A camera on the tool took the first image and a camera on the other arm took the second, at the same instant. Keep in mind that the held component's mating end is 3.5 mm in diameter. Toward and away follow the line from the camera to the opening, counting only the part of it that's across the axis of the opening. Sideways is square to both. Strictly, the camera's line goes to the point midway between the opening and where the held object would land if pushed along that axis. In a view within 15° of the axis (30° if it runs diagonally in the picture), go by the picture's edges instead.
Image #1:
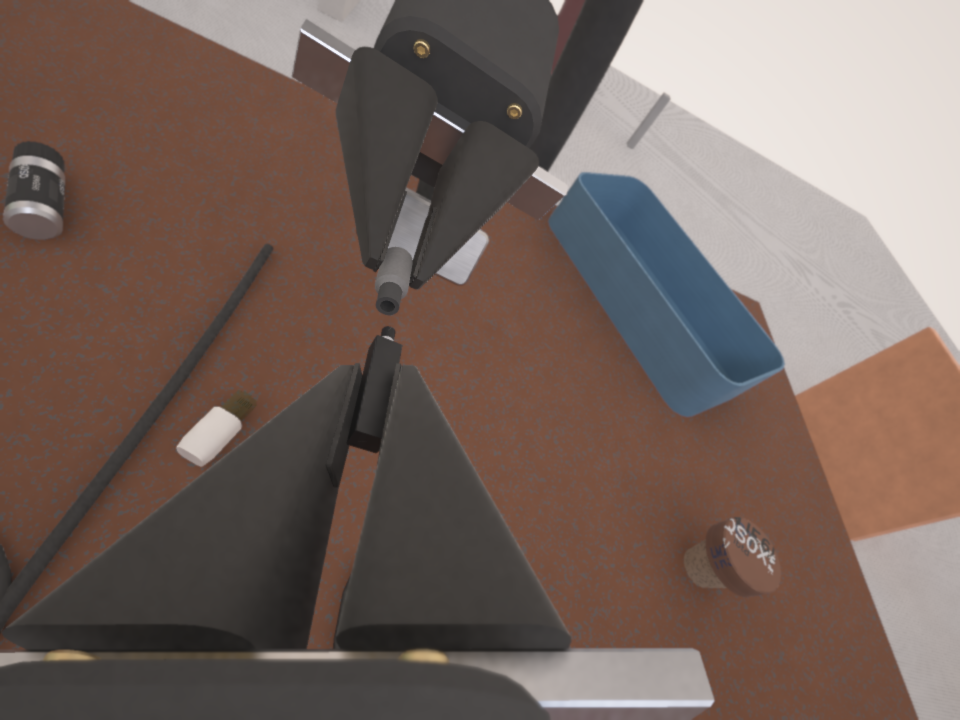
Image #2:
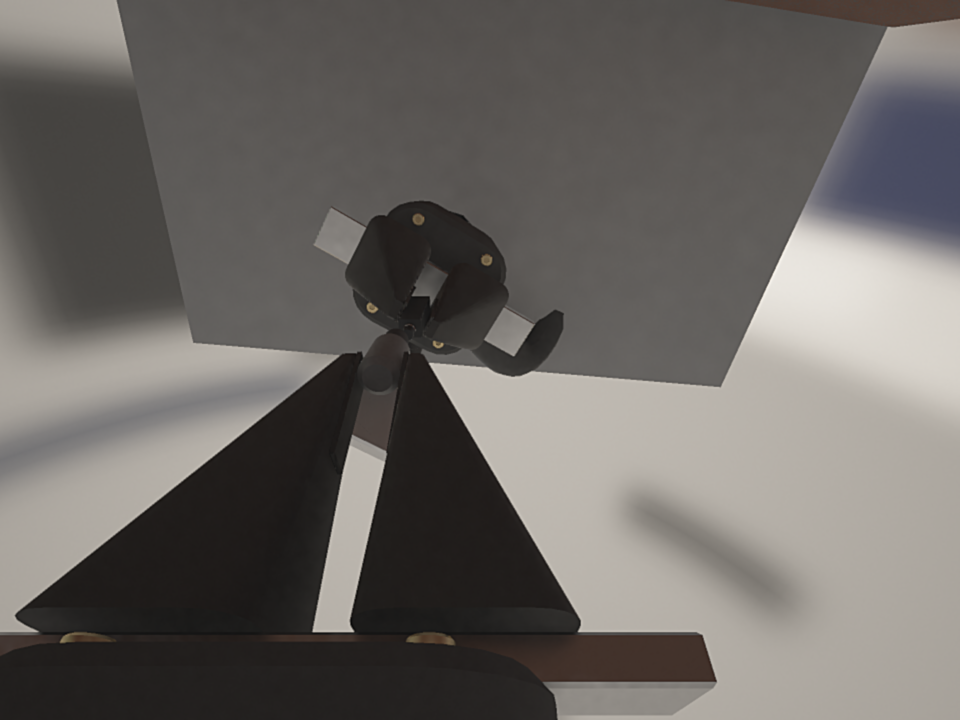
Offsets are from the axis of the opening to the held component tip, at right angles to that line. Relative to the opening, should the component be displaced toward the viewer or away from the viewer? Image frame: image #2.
Toward the viewer
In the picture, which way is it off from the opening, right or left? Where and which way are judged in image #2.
right
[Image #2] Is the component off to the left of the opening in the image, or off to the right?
It's off to the right.
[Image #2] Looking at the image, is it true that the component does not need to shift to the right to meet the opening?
Yes
